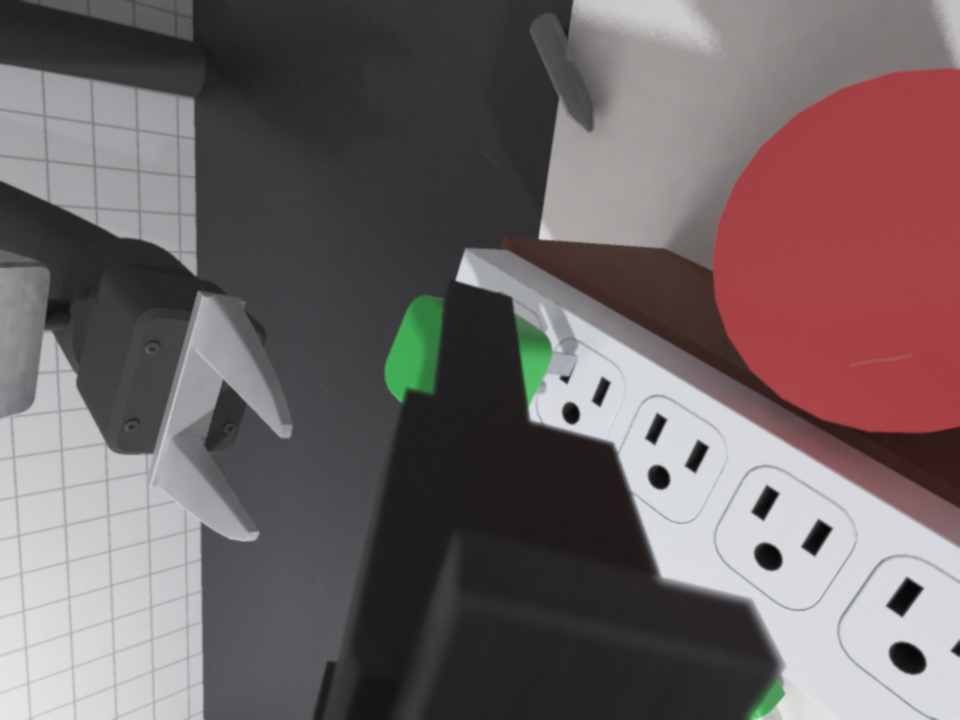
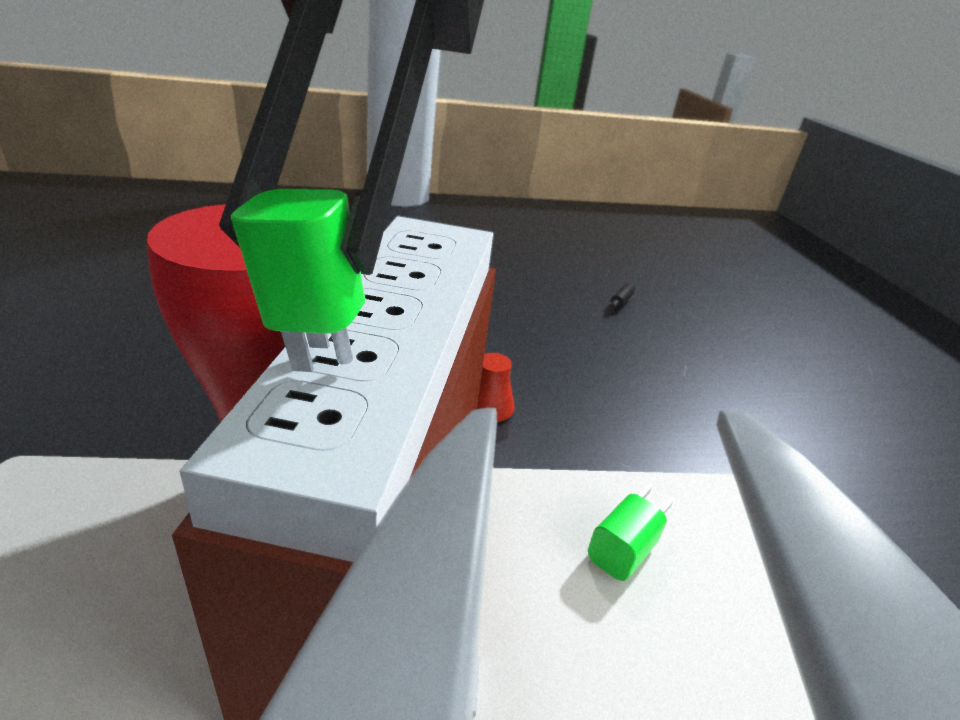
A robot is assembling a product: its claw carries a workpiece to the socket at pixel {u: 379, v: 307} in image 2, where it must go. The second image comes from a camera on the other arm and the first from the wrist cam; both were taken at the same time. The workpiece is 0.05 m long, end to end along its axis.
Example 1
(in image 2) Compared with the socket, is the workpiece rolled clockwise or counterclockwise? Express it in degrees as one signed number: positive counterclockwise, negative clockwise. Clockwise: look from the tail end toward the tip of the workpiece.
0
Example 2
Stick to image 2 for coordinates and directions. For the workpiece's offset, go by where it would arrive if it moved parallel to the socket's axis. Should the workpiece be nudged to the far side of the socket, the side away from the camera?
Yes
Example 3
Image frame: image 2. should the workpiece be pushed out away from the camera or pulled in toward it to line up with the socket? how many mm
pushed out away from the camera, 38 mm
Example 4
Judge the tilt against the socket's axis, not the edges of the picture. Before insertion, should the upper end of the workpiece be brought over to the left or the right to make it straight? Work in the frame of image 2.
right
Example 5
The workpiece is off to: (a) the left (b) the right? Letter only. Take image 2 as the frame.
a
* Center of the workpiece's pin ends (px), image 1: [549, 369]
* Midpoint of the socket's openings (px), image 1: [667, 458]
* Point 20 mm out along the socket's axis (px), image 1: [624, 474]
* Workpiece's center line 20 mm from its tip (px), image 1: [504, 365]
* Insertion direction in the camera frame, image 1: [0.71, -0.08, 0.70]
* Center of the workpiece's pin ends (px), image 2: [327, 359]
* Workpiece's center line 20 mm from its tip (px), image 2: [313, 303]
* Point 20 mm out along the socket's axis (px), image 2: [380, 258]
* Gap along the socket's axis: 3 mm
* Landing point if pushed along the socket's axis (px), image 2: [327, 368]
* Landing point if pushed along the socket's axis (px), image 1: [556, 368]
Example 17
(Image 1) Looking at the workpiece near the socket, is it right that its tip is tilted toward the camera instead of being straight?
No
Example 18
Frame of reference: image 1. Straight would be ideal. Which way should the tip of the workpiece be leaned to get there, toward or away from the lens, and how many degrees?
Toward the lens, 4°
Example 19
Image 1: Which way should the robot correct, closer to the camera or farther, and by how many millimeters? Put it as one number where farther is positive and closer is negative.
-29 mm
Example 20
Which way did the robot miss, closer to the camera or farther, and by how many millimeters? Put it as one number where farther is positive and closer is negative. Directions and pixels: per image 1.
+29 mm
